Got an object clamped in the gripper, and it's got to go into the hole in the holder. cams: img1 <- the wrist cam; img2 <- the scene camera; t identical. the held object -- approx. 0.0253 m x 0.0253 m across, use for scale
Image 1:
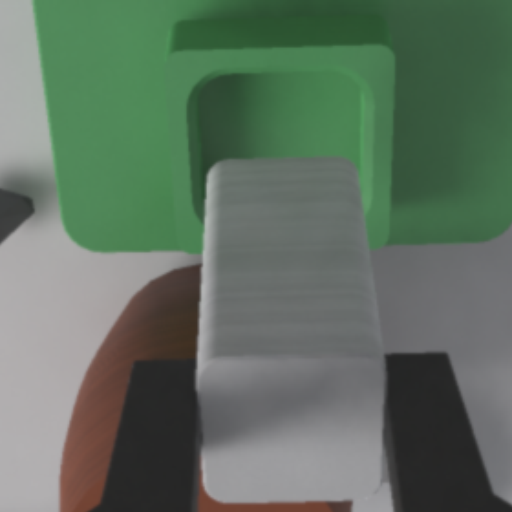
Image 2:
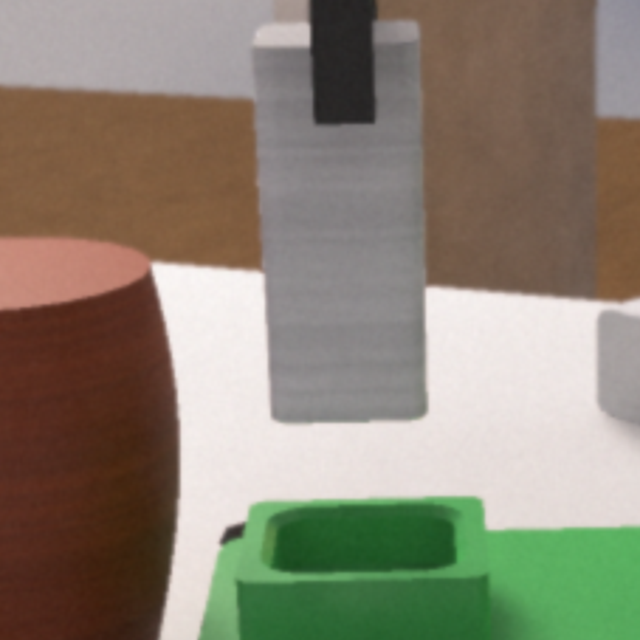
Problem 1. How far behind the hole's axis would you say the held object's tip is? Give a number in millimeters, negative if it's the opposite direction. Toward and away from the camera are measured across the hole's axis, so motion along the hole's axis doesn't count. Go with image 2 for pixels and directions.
0.0
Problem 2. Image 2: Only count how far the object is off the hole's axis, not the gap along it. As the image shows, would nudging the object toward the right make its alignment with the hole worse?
No
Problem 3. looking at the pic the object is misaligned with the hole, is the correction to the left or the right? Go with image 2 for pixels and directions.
to the right
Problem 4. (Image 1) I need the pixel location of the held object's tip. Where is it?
(283, 224)
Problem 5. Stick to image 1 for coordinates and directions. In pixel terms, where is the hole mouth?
(281, 155)
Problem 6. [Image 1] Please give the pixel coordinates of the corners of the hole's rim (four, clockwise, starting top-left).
(193, 78), (365, 73), (362, 226), (202, 230)
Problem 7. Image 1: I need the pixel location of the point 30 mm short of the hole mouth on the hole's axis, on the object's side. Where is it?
(283, 235)
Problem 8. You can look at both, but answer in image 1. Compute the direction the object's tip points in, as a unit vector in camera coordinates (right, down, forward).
[0.00, -0.61, 0.79]
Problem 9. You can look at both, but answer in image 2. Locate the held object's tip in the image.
(350, 400)
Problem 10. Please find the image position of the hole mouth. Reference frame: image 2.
(364, 537)
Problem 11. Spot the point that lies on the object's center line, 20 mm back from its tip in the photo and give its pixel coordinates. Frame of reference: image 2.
(346, 280)
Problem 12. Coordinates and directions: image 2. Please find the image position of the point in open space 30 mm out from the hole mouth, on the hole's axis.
(358, 362)
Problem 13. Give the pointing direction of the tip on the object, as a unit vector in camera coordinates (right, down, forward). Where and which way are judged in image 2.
[0.03, 0.92, 0.40]
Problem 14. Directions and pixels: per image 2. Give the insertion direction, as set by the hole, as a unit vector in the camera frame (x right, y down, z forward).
[0.03, 0.92, 0.40]
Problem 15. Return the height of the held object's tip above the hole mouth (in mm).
23.7 mm
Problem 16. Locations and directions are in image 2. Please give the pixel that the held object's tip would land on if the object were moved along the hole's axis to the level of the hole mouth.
(355, 537)
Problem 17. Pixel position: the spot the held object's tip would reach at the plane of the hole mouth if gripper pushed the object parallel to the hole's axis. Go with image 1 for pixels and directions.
(281, 162)
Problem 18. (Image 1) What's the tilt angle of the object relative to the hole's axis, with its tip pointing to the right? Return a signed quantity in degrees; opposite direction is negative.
-0.3
